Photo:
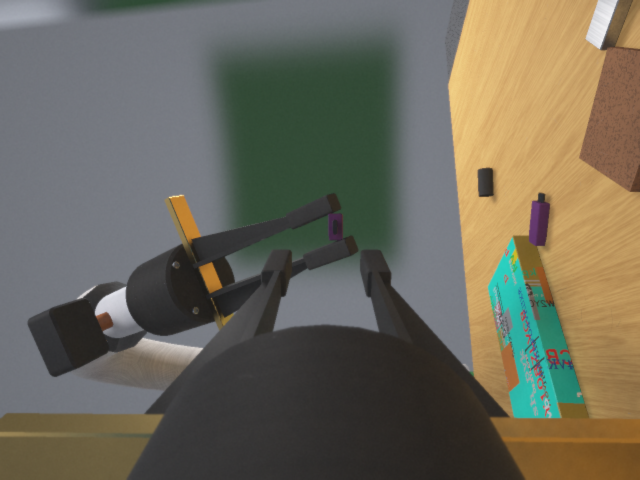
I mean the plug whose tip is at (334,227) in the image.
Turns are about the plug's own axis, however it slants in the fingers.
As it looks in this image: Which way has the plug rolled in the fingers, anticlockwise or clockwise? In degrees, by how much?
Clockwise, 21°
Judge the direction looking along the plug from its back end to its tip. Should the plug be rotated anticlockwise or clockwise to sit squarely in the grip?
Clockwise
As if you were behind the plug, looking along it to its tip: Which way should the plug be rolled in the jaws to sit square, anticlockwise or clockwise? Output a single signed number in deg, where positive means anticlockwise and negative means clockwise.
-21
